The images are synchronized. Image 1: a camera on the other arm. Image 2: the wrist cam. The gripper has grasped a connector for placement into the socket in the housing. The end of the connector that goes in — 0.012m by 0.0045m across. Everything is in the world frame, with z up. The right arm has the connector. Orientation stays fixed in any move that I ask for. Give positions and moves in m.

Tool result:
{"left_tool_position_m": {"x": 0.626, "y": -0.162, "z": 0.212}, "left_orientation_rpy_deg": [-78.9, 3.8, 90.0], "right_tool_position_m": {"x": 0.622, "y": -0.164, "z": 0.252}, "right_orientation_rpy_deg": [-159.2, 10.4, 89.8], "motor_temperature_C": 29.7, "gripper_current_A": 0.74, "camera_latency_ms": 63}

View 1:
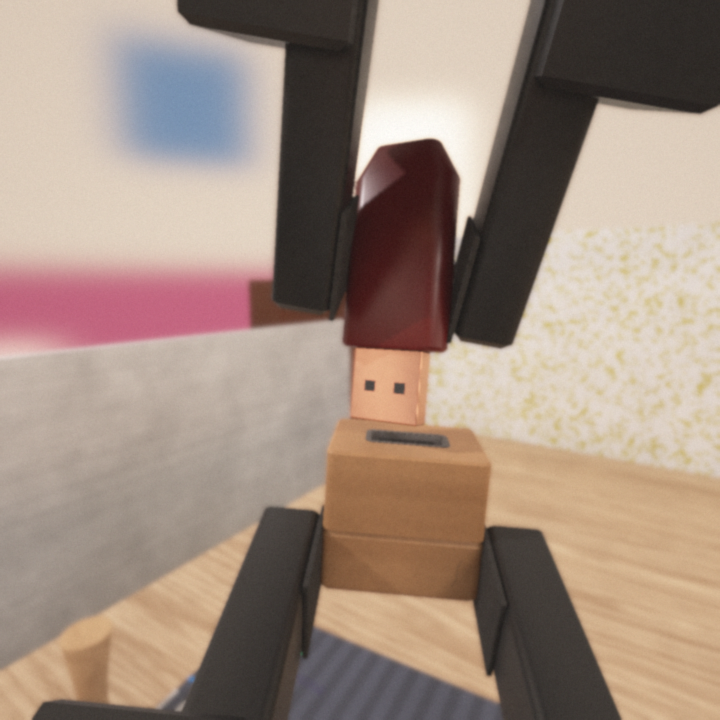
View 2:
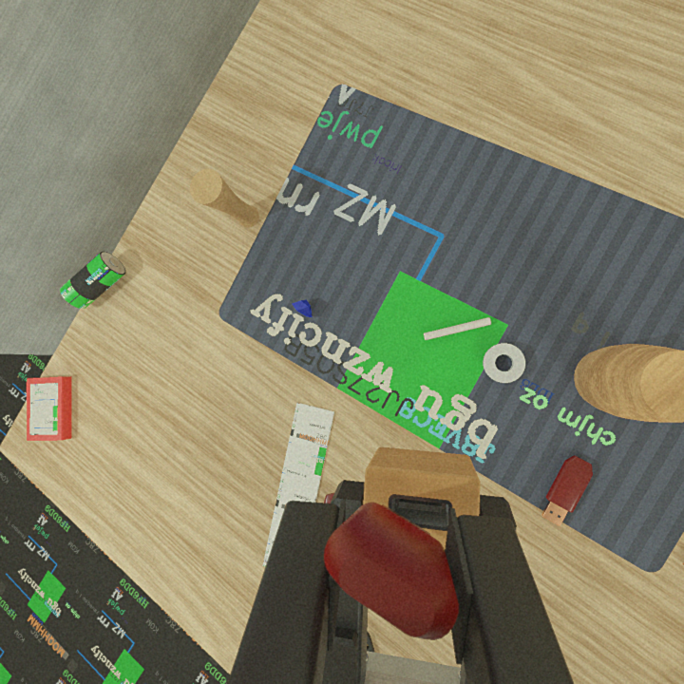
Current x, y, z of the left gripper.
{"x": 0.626, "y": -0.162, "z": 0.212}

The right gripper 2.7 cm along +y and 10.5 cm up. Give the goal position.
{"x": 0.622, "y": -0.137, "z": 0.357}
